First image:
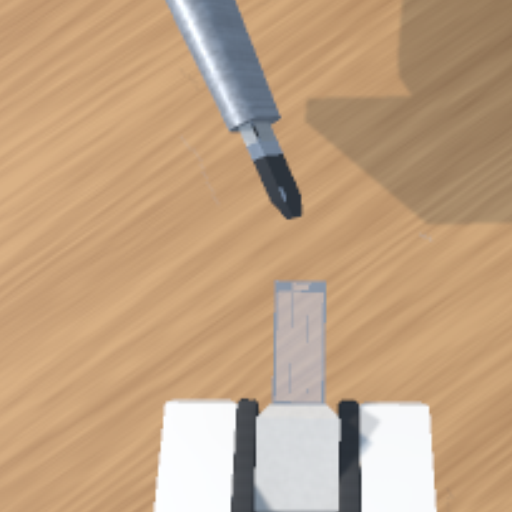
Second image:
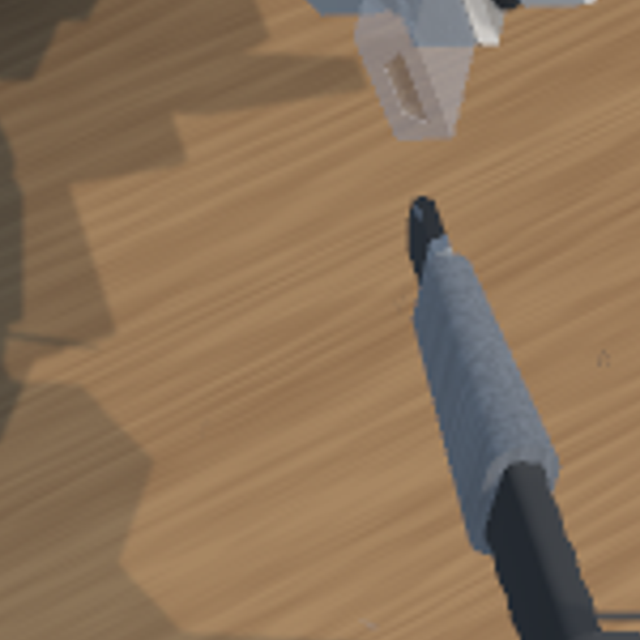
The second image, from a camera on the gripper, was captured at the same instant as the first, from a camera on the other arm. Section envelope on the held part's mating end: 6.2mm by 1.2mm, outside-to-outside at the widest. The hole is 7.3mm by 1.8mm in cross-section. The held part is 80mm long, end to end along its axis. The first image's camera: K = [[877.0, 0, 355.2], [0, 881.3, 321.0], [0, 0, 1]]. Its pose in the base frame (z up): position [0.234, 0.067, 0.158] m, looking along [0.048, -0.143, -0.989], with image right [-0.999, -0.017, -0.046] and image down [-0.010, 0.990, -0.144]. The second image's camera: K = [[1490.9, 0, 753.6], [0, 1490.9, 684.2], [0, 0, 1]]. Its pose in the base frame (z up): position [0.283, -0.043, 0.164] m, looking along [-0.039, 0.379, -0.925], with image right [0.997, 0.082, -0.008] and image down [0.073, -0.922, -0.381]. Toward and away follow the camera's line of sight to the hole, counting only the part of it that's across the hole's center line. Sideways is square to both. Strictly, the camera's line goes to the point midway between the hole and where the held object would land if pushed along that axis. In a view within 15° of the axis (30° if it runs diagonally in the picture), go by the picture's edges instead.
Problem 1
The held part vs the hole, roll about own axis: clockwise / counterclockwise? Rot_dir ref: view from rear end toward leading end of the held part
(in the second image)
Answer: clockwise
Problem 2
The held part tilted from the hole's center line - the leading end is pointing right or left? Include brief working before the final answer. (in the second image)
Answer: Leading end at x=413, y=212
30 mm back along its center line: x=495, y=451
If it were straight, that would be at x=341, y=502
The difference has a component of 132.4 px right
At about 13.48 px/mm, that's 132.4 / 13.48 = 9.8 mm
Its rear end leans asin(9.8 / 30) = 19° that way, so its leading end points left
So: left
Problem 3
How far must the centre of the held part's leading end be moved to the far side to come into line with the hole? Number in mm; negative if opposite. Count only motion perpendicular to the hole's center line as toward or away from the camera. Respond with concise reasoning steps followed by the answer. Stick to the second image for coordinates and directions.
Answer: The second image: leading end at x=413, y=212, hole at x=404, y=89
The first image: leading end at x=296, y=217, hole at x=300, y=286
Let g be the gap along the axis, d the offset away from the second image's camera, and s the offset to the right in the second image
s ≈ 3.2 mm
In the second image it looks 9.3 mm out along the axis: 0.7 g + 0.71 d - 0.01 s = 9.3
In the first image it looks 7.9 mm out along the axis: 0.99 g - 0.09 d - 0.05 s = 7.9
Solving: g = 8.6 mm, d = 4.7 mm
So: -4.7
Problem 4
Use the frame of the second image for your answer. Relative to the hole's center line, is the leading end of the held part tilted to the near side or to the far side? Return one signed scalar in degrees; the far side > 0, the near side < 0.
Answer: 17
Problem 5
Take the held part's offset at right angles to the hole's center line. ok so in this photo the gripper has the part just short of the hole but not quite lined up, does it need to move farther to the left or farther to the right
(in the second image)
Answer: farther to the left
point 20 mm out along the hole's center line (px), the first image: x=303, y=103
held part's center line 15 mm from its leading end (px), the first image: x=242, y=95
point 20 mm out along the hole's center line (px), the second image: x=357, y=268
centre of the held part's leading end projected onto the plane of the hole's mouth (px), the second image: x=431, y=140
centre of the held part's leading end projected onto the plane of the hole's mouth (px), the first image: x=294, y=291
